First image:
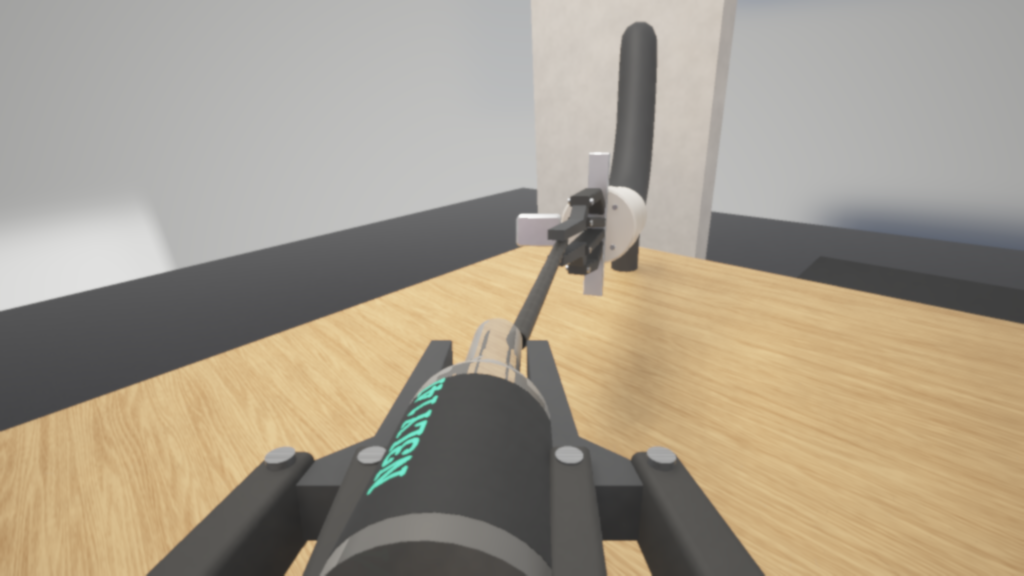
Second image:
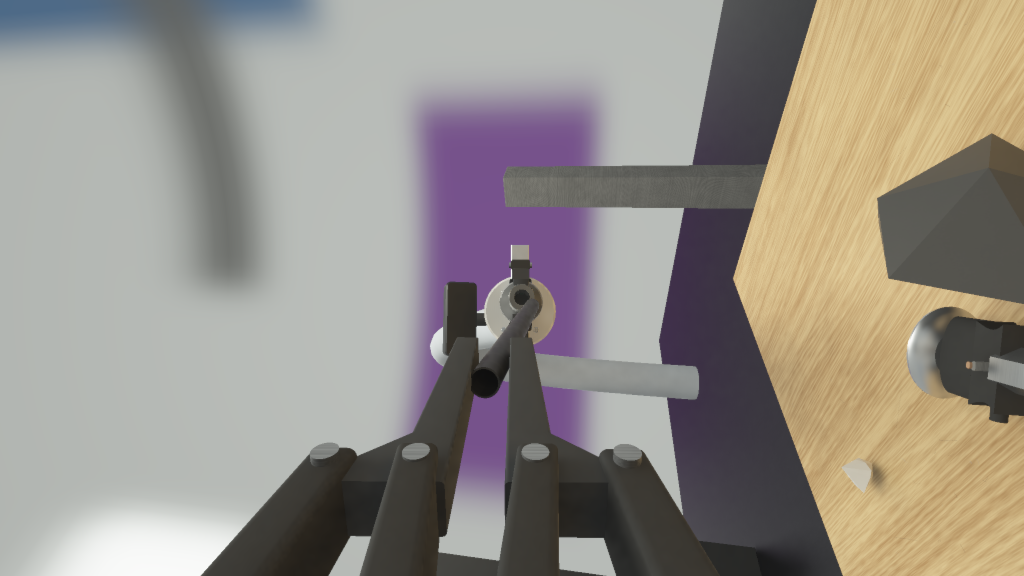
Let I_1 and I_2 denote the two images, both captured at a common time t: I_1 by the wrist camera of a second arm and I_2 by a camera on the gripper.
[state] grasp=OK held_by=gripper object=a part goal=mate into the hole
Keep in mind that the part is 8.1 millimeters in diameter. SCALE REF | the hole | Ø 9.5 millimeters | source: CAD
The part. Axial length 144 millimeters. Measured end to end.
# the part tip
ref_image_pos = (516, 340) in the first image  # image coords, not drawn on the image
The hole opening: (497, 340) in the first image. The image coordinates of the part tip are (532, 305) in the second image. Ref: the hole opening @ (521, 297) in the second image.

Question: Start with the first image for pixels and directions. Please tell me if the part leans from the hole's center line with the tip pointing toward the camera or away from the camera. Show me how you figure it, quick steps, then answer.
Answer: Tip at (516, 340)
50 mm back along its center line: (539, 291)
If it were straight, that would be at (520, 302)
The difference has a component of 14.3 px toward the camera
At about 2.05 px/mm, that's 14.3 / 2.05 = 7.0 mm
Its back end leans asin(7.0 / 50) = 8° that way, so its tip points away from the camera
Answer: away
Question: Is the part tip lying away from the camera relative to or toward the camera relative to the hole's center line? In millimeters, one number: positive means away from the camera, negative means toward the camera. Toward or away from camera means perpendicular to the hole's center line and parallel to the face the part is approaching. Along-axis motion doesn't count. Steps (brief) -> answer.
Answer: Tip at (516, 340), hole at (497, 340)
Gap along the axis ≈ 14.9 mm
Pushed straight in, it lands at (515, 357)
Its miss has a component of 13.6 px away from the camera
Scale that way ≈ 2.8 px/mm
Offset = 13.6 / 2.8 = 4.9 mm
Answer: 4.9
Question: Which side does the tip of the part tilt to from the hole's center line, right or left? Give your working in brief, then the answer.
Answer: Tip at (516, 340)
50 mm back along its center line: (539, 291)
If it were straight, that would be at (520, 302)
The difference has a component of 17.0 px right
At about 2.12 px/mm, that's 17.0 / 2.12 = 8.0 mm
Its back end leans asin(8.0 / 50) = 9° that way, so its tip points left
Answer: left
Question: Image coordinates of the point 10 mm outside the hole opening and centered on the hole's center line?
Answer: (500, 330)
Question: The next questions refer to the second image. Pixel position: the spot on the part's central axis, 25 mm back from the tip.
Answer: (528, 312)
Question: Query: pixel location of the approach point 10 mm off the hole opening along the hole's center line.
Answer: (522, 296)
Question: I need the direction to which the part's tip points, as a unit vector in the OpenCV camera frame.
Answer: [0.13, -0.11, 0.99]
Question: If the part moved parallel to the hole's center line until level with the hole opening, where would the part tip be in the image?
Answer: (531, 306)
